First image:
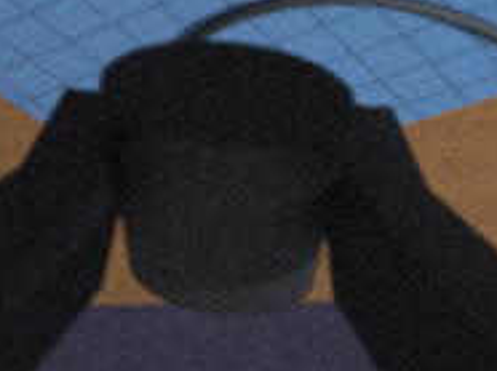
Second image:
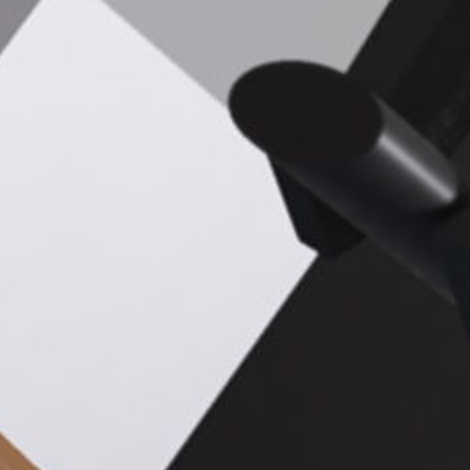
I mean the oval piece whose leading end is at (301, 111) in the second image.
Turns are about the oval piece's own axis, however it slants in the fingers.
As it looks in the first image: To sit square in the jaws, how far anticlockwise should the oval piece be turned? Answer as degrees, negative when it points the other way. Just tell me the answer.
3

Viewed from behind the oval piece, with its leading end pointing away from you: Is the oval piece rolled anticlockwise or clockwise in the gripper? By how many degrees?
clockwise, 3°

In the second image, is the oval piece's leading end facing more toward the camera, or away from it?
toward

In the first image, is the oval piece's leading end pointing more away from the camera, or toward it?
away
